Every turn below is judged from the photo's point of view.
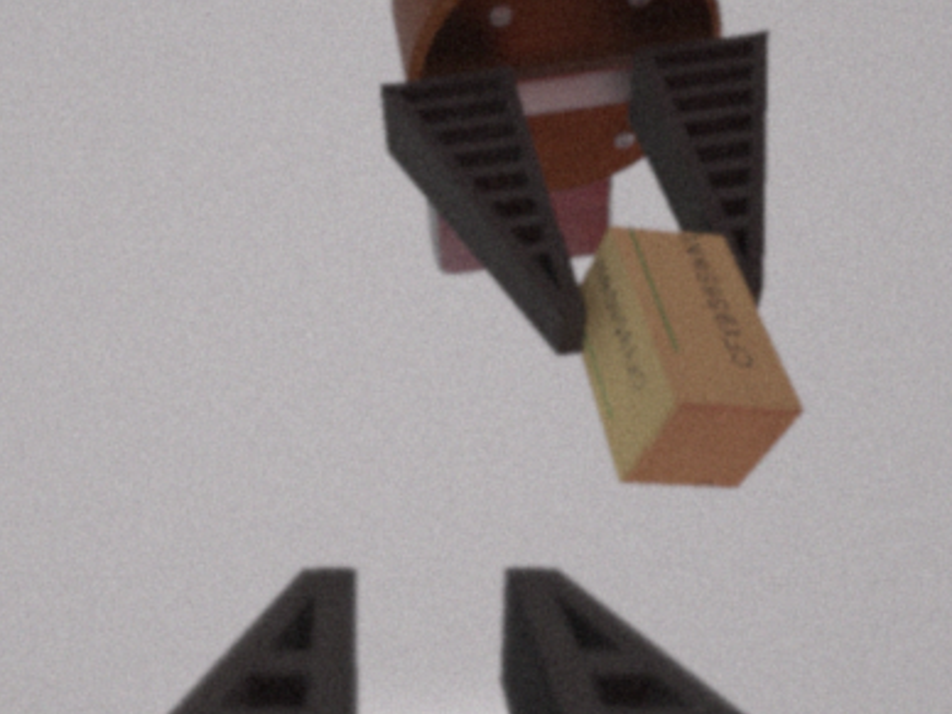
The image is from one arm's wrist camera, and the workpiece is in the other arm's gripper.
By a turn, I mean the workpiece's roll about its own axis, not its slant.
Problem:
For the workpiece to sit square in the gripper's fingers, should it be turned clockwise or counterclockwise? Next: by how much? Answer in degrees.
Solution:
counterclockwise, 18°

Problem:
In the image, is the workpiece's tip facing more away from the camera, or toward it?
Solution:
toward

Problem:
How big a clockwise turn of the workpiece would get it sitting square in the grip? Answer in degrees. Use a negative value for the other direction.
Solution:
-18
